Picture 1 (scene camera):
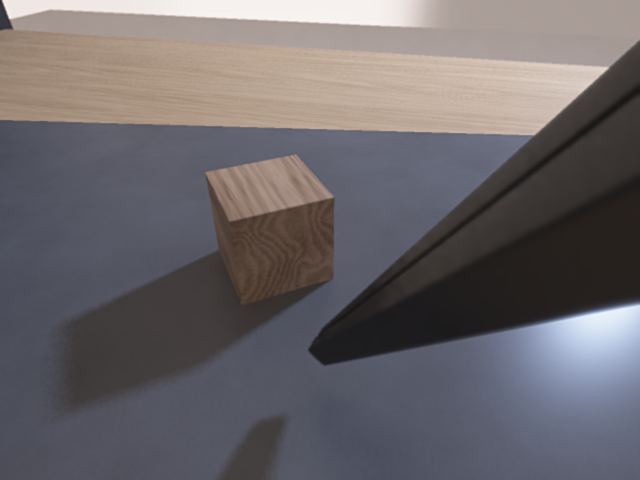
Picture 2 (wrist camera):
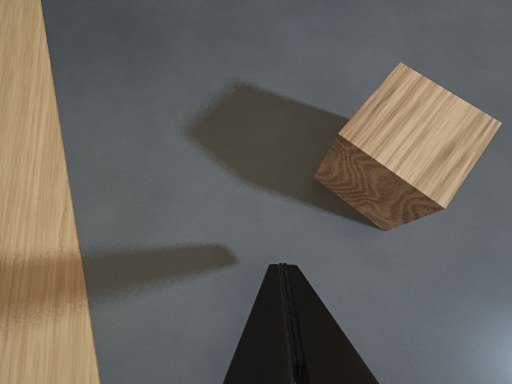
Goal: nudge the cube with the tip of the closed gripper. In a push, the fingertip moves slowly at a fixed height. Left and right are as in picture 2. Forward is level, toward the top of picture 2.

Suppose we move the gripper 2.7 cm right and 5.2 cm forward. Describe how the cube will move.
It slides, and turns clockwise by about 25° (seen from above).

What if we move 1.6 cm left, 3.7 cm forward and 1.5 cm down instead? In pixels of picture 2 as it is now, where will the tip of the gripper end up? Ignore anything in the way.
(243, 190)

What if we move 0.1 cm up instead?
(282, 270)
